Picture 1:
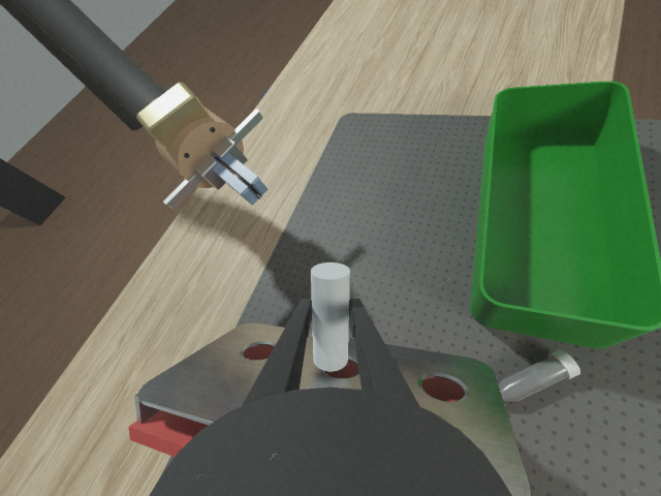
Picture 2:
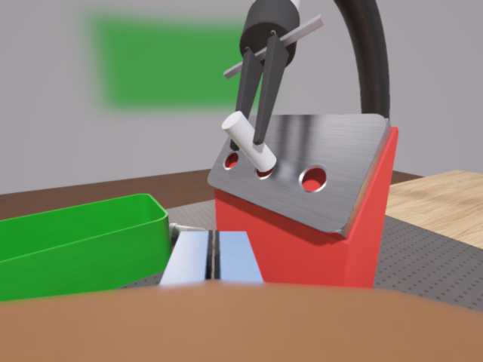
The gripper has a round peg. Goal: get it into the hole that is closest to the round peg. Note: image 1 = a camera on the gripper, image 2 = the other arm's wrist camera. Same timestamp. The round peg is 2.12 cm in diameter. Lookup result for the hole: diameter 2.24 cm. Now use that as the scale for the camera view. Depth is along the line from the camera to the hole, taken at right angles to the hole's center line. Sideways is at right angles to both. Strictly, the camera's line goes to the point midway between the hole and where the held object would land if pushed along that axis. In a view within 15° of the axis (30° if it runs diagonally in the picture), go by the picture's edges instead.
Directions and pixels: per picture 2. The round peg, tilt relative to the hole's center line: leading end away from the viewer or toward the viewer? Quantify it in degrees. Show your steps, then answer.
If it were straight, the round peg would be seen about 47° from end-on
It's seen about 55° from end-on
Its back end leans 55 - 47 = 8° away from the viewer, so its leading end points toward the viewer
=> 8 degrees toward
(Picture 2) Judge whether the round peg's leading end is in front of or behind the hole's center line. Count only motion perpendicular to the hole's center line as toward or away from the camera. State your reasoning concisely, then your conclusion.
Picture 2: leading end at (266,163), hole at (264,167)
Picture 1: leading end at (330,358), hole at (341,366)
Let g be the gap along the axis, d the offset away from picture 2's camera, and s the offset downward in picture 2
s ≈ -4.5 mm
In picture 2 it looks 0.5 mm out along the axis: 0.73 g + 0.69 d + 0.01 s = 0.5
In picture 1 it looks 4.3 mm out along the axis: 0.86 g - 0.3 d + 0.41 s = 4.3
Solving: g = 5.4 mm, d = -4.9 mm
=> in front
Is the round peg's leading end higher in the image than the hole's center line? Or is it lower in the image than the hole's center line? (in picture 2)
higher
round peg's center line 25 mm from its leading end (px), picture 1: (330,324)
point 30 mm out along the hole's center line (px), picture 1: (341,319)
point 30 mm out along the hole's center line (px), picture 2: (246,153)
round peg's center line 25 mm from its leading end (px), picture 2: (253,147)
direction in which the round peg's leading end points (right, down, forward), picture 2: [0.58, 0.60, 0.56]
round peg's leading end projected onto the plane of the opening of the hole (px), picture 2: (269,166)
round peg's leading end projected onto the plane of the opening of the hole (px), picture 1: (330,366)
